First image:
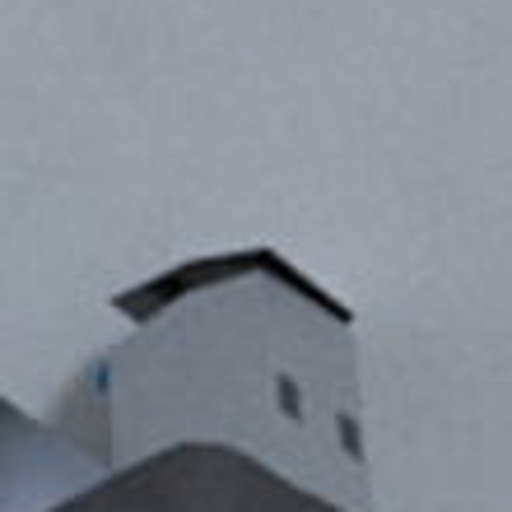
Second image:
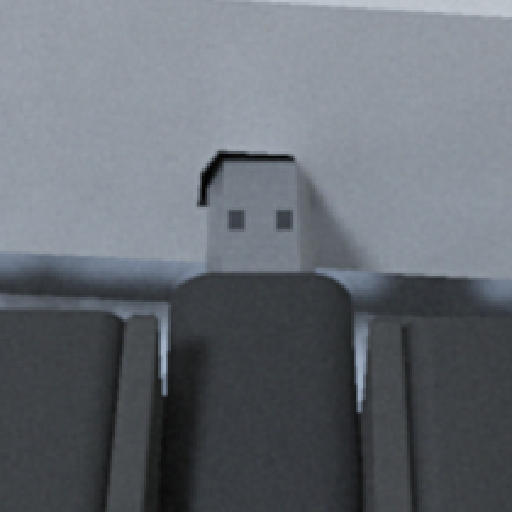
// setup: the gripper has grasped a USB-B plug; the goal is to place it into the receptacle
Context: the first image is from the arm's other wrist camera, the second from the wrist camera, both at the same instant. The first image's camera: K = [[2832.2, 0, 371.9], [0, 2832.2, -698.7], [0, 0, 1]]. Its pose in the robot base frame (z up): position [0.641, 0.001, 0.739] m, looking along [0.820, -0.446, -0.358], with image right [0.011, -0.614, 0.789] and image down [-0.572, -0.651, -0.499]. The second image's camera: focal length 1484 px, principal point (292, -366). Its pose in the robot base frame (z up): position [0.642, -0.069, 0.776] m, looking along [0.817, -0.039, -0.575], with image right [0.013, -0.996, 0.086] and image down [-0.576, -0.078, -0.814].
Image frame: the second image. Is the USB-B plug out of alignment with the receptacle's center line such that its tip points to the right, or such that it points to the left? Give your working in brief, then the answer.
Tip at (259, 192)
20 mm back along its center line: (260, 433)
If it were straight, that would be at (252, 453)
The difference has a component of 7.8 px to the right
At about 14.85 px/mm, that's 7.8 / 14.85 = 0.5 mm
Its tail end leans asin(0.5 / 20) = 1° that way, so its tip points to the left
Final answer: Left

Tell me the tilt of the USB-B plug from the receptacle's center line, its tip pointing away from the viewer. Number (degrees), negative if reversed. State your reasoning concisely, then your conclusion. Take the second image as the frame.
Tip at (259, 192)
20 mm back along its center line: (260, 433)
If it were straight, that would be at (252, 453)
The difference has a component of 17.6 px toward the viewer
At about 7.46 px/mm, that's 17.6 / 7.46 = 2.4 mm
Its tail end leans asin(2.4 / 20) = 7° that way, so its tip points away from the viewer
Final answer: 7

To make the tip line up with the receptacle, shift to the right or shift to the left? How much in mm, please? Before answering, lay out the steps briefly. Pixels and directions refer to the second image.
Tip at (259, 192), receptacle at (252, 181)
Gap along the axis ≈ 0.6 mm
Pushed straight in, it lands at (259, 185)
Its miss has a component of 7.6 px to the right
Scale that way ≈ 12.66 px/mm
Offset = 7.6 / 12.66 = 0.6 mm
Final answer: 0.6 mm left
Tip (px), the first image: (241, 340)
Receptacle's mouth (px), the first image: (241, 315)
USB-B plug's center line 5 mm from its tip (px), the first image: (249, 446)
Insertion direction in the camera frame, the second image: [0.01, -0.58, 0.82]
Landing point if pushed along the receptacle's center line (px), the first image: (242, 327)
